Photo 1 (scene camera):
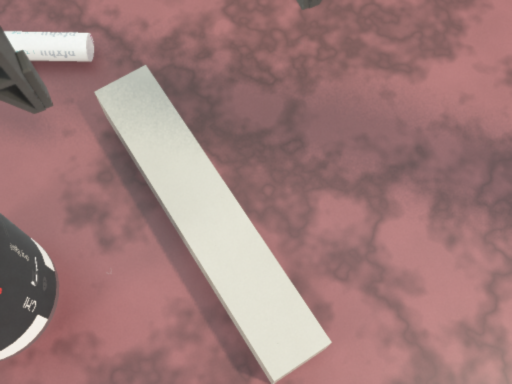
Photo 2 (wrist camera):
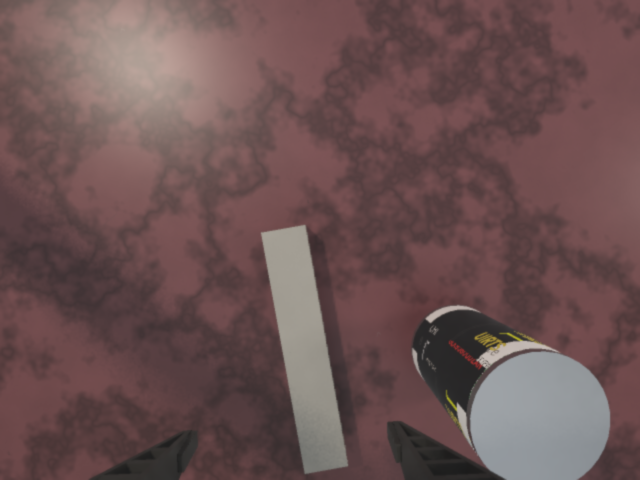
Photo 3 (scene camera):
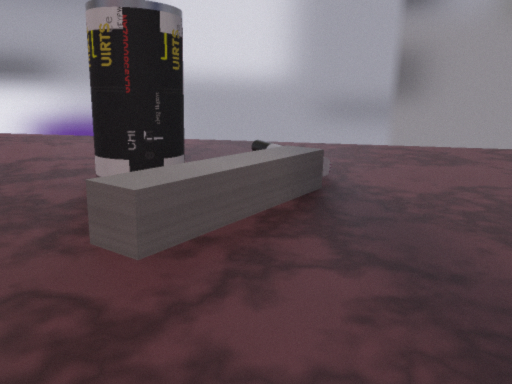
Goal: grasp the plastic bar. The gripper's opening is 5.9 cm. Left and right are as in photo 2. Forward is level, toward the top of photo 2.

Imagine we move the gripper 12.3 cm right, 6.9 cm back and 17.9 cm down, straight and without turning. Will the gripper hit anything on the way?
Yes.

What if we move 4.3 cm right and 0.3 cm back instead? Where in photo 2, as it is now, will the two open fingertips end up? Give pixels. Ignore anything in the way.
[336, 446] and [524, 438]

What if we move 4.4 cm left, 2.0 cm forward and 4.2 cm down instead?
[118, 338] and [262, 332]
